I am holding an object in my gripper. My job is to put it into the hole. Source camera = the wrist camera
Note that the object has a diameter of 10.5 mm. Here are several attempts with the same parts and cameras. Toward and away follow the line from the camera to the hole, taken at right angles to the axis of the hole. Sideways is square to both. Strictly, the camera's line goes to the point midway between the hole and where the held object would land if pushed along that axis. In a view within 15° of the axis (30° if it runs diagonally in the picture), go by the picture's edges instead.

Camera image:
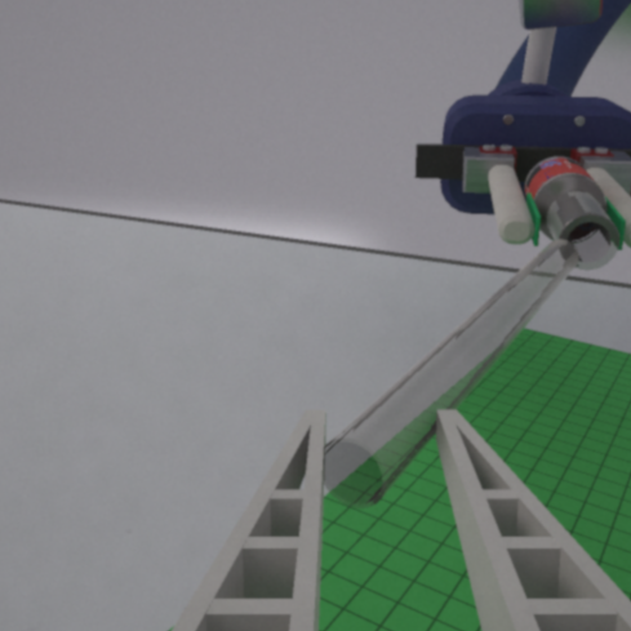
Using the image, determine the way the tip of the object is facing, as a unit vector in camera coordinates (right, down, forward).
[0.46, -0.22, 0.86]

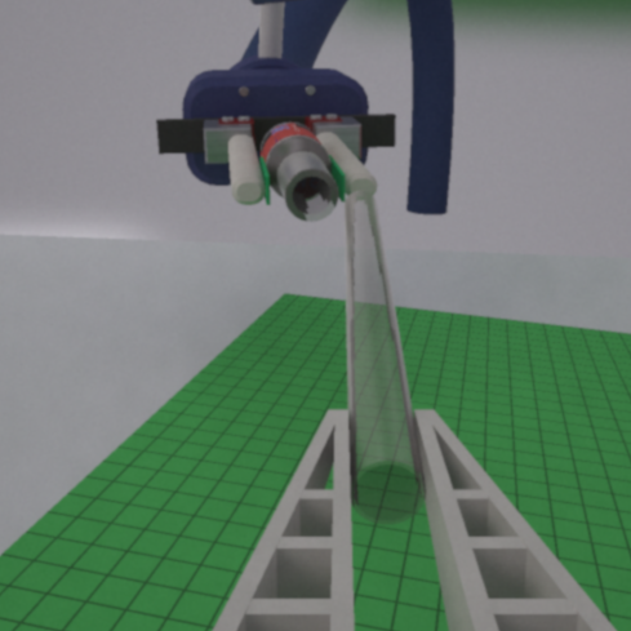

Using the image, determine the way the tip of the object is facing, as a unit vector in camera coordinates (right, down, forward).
[0.00, -0.34, 0.94]
